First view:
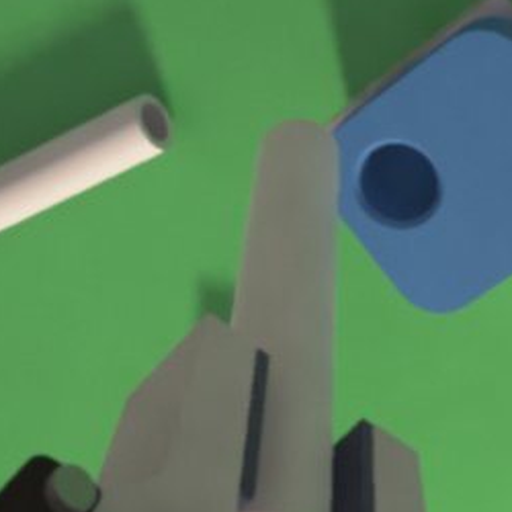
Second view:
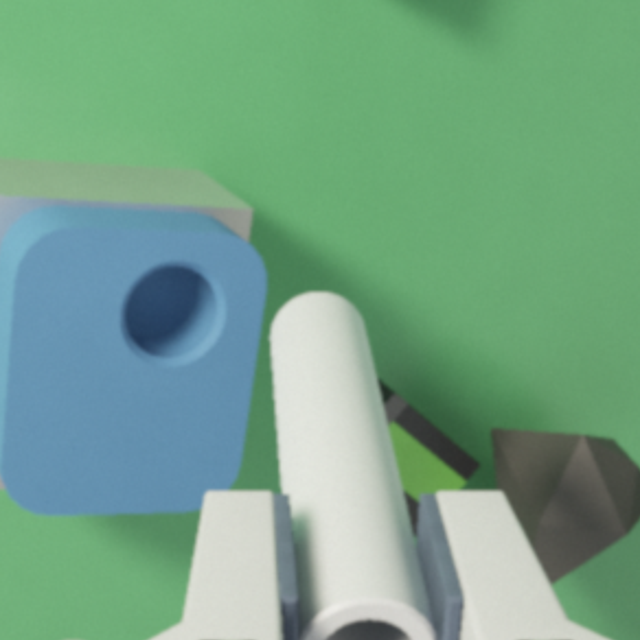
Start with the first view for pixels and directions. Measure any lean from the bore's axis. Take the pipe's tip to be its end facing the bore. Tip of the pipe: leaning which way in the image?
Left
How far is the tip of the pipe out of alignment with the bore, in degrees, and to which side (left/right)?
15 degrees, left
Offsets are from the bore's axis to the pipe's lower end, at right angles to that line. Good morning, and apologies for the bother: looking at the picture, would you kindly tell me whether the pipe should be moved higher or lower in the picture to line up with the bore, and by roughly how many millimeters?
Lower, by 11.6 mm
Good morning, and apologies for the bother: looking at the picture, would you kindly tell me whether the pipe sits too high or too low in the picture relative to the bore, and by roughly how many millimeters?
Too high, by 11.6 mm
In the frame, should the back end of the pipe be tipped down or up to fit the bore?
up
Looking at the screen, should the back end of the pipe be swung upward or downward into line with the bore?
upward
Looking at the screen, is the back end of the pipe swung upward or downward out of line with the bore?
downward
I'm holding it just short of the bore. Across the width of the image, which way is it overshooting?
To the left.
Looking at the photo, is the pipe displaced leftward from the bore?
Yes
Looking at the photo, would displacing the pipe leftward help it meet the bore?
No
